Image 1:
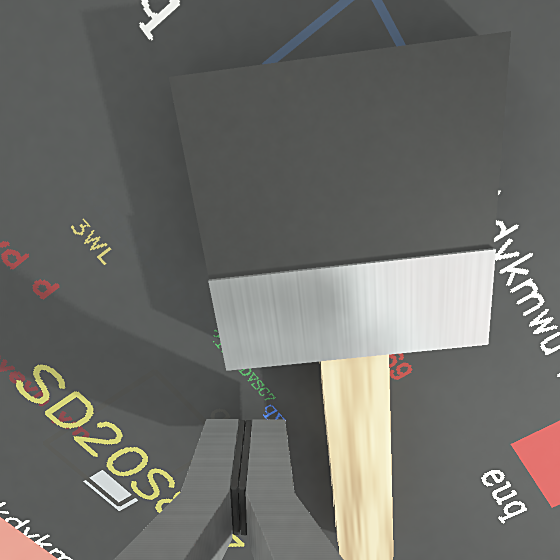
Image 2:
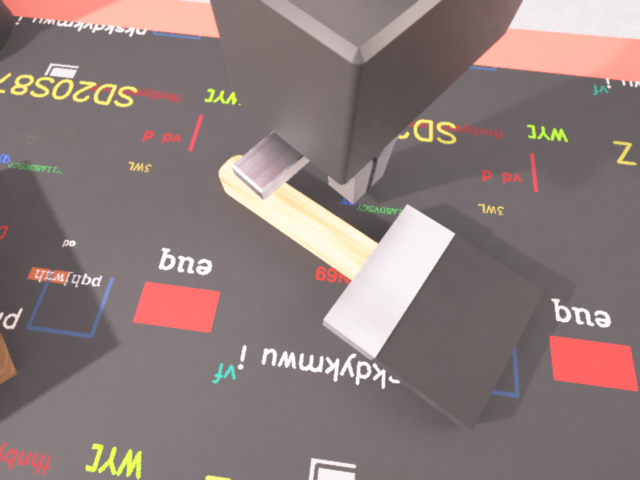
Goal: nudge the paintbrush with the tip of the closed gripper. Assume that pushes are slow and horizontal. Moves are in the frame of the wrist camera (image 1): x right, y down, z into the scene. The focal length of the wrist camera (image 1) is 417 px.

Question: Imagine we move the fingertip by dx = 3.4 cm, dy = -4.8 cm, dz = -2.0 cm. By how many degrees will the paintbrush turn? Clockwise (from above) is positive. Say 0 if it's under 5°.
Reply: 0

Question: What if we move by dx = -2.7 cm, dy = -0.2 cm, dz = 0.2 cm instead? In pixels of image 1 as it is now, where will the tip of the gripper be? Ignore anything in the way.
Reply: [157, 433]

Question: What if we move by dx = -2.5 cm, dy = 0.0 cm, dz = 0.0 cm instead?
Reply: [163, 441]

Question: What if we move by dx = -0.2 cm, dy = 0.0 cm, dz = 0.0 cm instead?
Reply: [239, 441]
